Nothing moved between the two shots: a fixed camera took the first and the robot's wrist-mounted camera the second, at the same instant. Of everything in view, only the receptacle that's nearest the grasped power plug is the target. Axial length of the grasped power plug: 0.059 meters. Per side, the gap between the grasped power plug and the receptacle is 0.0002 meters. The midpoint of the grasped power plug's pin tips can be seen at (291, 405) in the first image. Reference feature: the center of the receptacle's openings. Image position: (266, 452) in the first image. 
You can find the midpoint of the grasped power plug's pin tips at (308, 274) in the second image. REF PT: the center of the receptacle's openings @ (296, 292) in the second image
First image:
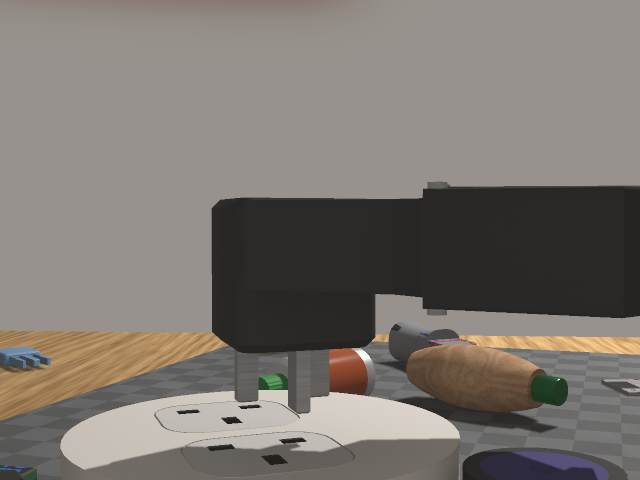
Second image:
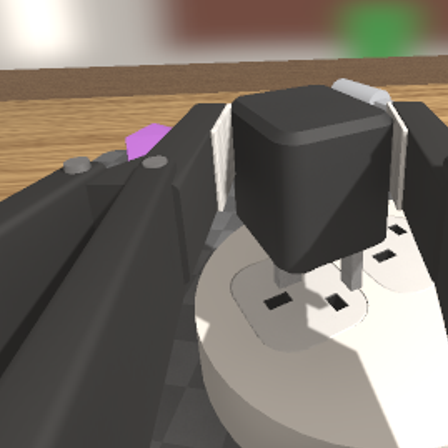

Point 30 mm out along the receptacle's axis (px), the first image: (266, 347)
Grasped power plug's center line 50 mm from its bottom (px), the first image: (291, 231)
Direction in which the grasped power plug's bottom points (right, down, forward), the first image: [0.00, 1.00, 0.03]
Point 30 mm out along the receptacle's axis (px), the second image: (295, 220)
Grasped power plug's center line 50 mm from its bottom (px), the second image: (306, 134)
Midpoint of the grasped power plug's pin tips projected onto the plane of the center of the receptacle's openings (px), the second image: (308, 305)
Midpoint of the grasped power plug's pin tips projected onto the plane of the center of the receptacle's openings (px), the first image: (291, 449)
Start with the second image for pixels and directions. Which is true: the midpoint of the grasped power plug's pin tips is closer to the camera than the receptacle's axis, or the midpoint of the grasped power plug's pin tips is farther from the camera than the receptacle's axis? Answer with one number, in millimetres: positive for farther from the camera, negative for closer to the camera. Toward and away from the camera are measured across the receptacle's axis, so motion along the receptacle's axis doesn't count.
-6
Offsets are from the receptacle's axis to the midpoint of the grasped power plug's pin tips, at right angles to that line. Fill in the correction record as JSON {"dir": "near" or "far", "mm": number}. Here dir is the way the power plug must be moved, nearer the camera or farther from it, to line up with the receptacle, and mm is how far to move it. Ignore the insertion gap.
{"dir": "far", "mm": 6}
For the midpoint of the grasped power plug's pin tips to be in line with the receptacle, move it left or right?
Left
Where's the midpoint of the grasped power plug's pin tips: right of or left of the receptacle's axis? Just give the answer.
Right
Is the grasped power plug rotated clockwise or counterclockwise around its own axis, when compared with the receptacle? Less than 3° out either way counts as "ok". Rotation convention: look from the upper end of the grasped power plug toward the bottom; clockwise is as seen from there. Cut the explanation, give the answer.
ok
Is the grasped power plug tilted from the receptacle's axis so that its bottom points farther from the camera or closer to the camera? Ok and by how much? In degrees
0.0°
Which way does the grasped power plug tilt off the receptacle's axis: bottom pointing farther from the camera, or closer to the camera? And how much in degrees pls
0.0°
